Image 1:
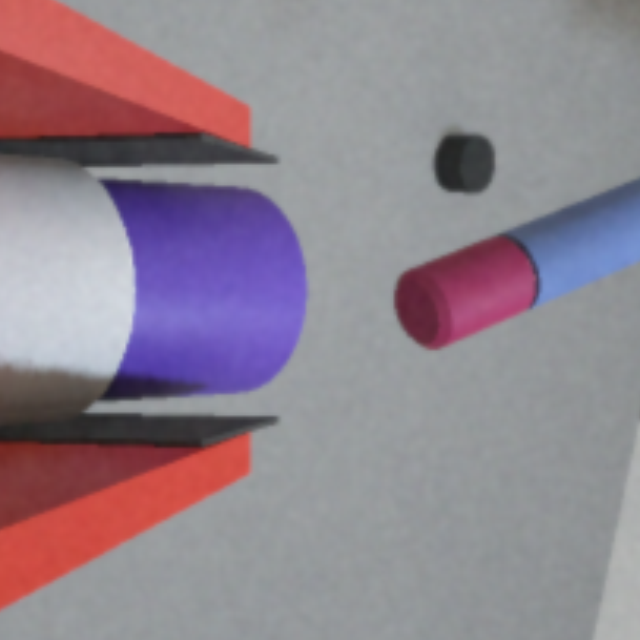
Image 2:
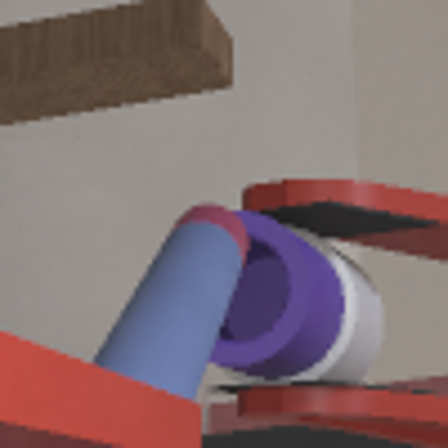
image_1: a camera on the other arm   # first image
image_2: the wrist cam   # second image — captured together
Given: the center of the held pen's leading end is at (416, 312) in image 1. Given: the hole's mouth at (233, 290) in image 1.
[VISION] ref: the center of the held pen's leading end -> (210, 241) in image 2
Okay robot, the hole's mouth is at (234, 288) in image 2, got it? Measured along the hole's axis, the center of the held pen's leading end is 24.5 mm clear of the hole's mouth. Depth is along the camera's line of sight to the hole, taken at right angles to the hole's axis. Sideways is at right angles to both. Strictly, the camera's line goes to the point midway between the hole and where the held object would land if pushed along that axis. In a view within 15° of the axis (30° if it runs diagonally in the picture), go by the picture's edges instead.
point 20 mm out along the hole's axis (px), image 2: (193, 267)
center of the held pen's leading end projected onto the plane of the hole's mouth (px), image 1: (256, 315)
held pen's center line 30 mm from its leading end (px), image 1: (601, 235)
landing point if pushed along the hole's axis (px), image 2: (259, 269)
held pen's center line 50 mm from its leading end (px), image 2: (171, 322)
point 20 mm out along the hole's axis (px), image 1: (367, 290)
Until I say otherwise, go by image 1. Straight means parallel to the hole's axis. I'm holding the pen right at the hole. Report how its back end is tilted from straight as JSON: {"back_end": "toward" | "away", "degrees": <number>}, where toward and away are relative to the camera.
{"back_end": "toward", "degrees": 11.4}
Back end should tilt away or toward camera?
away
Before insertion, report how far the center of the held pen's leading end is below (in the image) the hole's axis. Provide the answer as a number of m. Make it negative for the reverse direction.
0.0025
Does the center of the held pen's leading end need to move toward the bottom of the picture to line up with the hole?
no
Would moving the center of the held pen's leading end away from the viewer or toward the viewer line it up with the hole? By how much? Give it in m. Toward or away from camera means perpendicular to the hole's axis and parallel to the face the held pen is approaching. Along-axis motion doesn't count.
away, 0.0033 m
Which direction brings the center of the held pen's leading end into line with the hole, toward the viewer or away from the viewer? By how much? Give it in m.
away, 0.0033 m
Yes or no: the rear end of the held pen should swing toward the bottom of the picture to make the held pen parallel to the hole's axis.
yes
